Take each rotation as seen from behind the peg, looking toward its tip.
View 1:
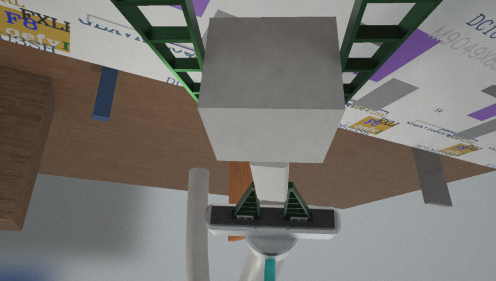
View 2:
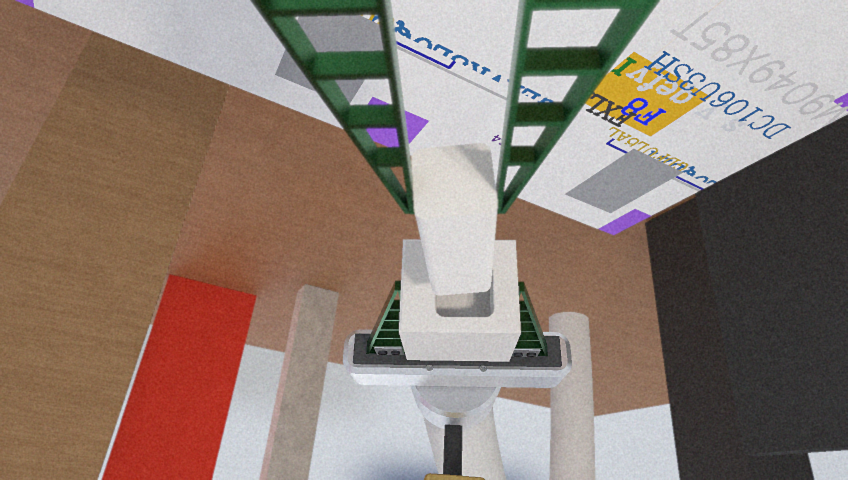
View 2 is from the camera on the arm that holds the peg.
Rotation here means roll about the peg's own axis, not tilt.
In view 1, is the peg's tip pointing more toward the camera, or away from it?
toward
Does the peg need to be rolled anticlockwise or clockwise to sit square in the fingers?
clockwise
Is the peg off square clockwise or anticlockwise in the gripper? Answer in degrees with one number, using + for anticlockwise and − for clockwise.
5
